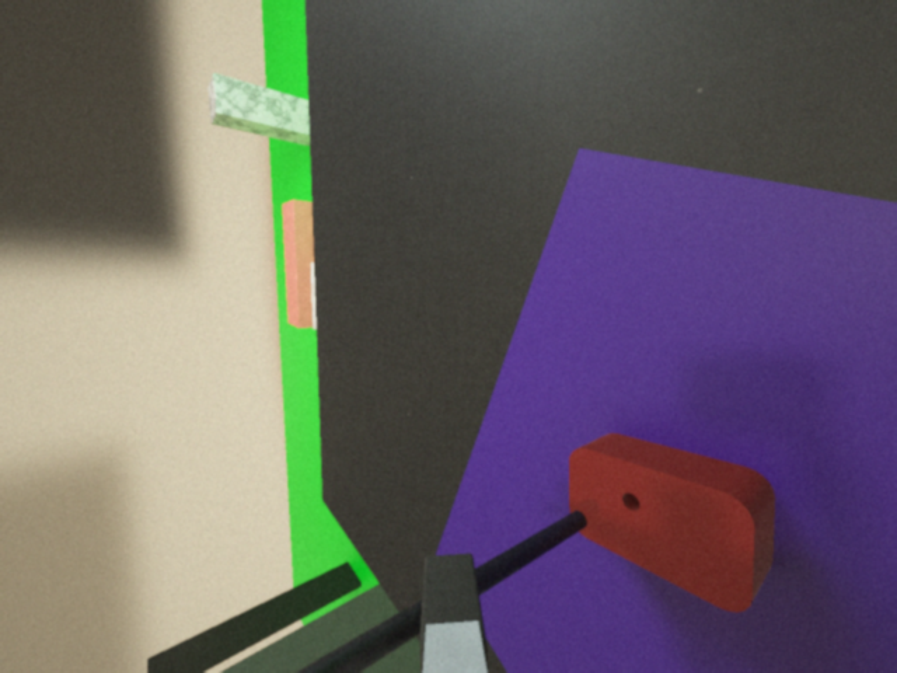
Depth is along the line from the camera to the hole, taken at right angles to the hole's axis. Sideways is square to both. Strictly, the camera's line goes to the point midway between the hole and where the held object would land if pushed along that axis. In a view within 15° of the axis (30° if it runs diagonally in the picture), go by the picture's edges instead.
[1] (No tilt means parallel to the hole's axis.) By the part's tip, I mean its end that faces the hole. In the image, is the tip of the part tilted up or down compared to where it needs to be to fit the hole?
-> down
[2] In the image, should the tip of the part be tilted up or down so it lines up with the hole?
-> up
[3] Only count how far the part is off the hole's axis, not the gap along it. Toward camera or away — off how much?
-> 10.5 mm away from the camera.
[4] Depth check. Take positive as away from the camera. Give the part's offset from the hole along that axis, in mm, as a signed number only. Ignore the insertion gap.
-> +10.5
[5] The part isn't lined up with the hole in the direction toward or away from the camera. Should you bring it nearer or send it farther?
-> Nearer
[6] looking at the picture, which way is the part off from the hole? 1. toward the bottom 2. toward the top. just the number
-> 2
